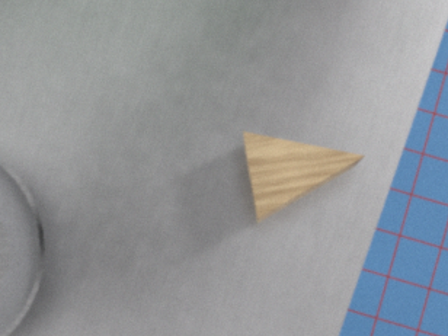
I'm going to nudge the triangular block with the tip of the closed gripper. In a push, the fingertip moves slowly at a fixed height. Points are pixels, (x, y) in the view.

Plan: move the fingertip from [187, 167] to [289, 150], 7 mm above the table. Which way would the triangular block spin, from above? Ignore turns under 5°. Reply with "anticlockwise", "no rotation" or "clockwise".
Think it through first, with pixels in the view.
In the view, it goes mostly right.
The center of mass is at [286, 173].
The push's line passes above the center of mass.
Pushing right, above the center of mass, turns it clockwise.
Answer: clockwise
